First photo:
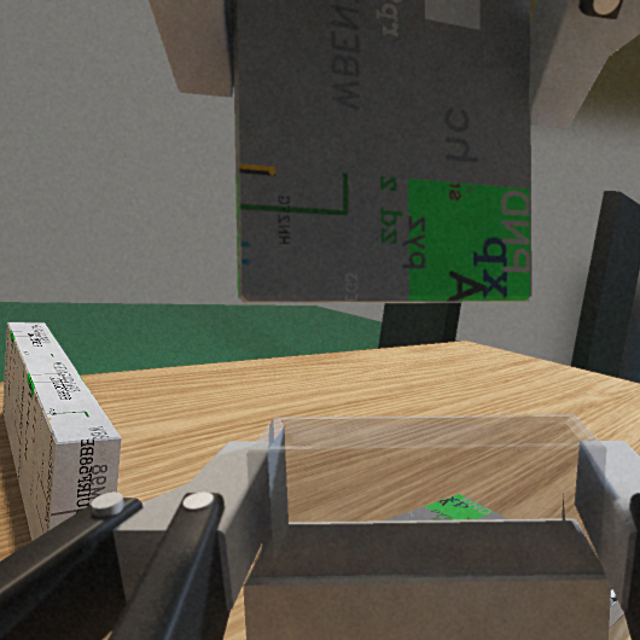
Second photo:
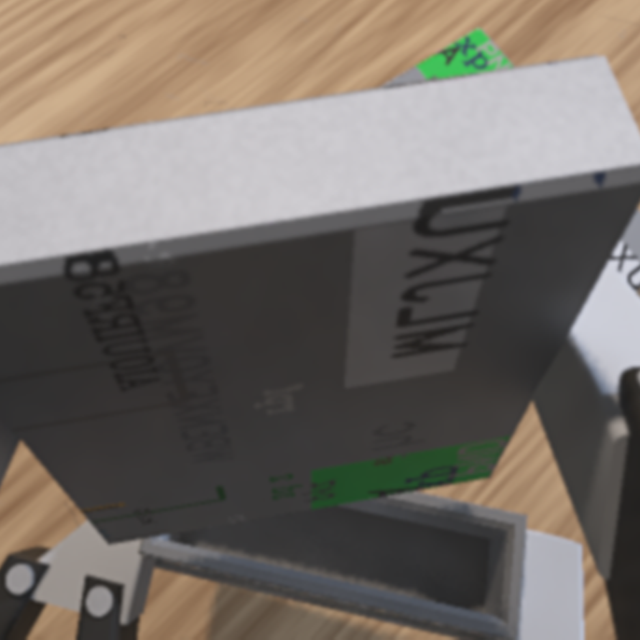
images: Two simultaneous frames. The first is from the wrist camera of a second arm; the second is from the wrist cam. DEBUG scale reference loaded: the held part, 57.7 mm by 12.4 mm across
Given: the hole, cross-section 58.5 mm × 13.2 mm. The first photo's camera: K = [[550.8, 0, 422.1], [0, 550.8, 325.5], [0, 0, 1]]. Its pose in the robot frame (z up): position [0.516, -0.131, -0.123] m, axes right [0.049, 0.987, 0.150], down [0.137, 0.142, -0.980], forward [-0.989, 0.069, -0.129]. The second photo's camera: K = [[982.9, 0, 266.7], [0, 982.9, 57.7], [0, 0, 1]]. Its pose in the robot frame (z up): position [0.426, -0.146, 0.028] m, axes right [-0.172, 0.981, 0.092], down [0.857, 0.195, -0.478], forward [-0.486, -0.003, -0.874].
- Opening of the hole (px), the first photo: (426,430)
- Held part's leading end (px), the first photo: (391,302)
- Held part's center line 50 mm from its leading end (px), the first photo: (388,49)
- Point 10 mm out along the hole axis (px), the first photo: (425,380)
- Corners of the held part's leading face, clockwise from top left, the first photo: (240,303), (244,301), (527,301), (502,302)
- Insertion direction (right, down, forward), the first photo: [0.01, 0.99, 0.15]
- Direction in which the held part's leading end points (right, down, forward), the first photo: [0.01, 1.00, 0.02]
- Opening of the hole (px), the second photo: (332,534)
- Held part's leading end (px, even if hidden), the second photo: (294,470)
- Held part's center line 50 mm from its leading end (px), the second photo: (286,353)
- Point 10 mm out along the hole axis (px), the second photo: (331,530)
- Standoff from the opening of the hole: 25 mm
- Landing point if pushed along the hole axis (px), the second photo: (300,487)
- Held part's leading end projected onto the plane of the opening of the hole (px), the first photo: (393,420)
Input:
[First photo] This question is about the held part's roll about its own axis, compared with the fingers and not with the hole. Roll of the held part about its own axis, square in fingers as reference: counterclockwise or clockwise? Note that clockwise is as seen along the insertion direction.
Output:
Counterclockwise
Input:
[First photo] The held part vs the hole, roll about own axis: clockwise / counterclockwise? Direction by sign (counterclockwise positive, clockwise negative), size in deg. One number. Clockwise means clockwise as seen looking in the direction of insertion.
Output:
21
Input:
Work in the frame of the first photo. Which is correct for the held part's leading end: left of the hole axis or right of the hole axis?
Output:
Left
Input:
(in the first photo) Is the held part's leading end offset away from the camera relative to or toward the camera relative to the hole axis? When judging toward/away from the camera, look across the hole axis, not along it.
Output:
Away
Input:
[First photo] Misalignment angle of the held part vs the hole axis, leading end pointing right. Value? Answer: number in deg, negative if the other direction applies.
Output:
0
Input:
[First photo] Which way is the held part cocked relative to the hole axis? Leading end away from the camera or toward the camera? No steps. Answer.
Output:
Toward
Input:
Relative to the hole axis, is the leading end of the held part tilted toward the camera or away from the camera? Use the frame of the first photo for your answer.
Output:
Toward
